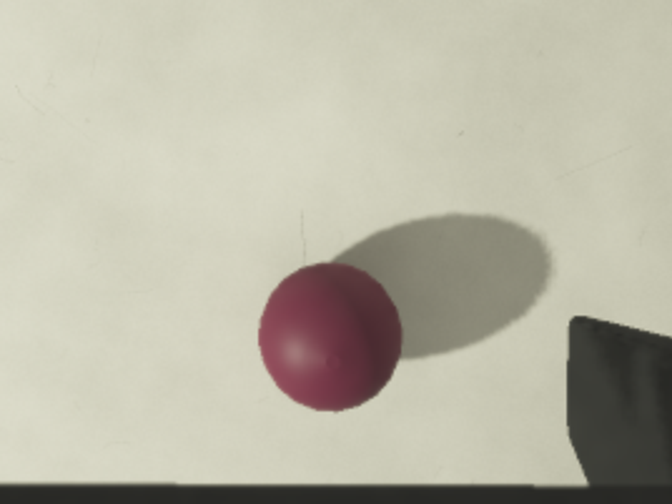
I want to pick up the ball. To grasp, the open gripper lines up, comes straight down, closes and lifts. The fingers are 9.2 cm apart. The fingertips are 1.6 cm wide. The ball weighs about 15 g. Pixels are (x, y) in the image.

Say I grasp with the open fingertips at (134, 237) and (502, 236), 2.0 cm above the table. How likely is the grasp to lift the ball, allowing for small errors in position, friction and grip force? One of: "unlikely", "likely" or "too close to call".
unlikely
